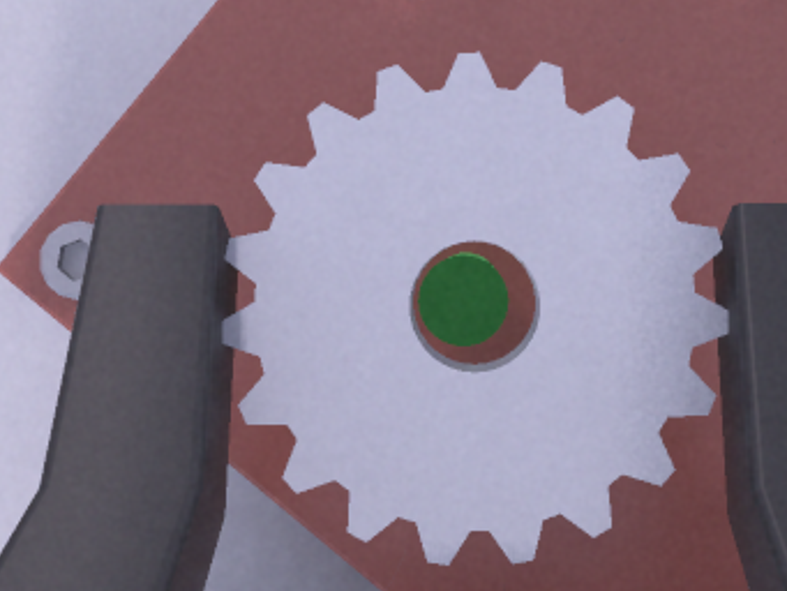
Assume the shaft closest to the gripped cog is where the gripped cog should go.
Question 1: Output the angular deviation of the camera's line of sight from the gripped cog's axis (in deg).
2 deg

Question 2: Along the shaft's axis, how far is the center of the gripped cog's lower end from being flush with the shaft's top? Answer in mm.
Unclear from nearly end-on: roughly 0 to 10 mm. A look from the side would help.

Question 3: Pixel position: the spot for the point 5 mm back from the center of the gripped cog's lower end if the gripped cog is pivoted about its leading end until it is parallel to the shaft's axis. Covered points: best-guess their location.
[474, 305]

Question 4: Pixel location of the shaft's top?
[463, 300]

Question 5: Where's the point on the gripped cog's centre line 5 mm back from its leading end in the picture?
[474, 305]

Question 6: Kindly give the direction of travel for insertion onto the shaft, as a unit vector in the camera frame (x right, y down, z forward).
[0.01, 0.08, 1.00]

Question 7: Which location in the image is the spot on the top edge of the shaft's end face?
[463, 255]

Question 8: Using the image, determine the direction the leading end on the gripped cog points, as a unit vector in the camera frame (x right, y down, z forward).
[0.01, 0.09, 1.00]

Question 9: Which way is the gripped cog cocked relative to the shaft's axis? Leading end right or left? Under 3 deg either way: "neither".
neither

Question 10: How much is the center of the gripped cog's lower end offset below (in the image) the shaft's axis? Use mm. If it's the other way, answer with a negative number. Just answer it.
0

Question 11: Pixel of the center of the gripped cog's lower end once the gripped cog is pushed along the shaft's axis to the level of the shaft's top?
[474, 301]

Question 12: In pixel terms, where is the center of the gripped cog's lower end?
[474, 302]

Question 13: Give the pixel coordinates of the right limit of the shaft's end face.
[508, 300]
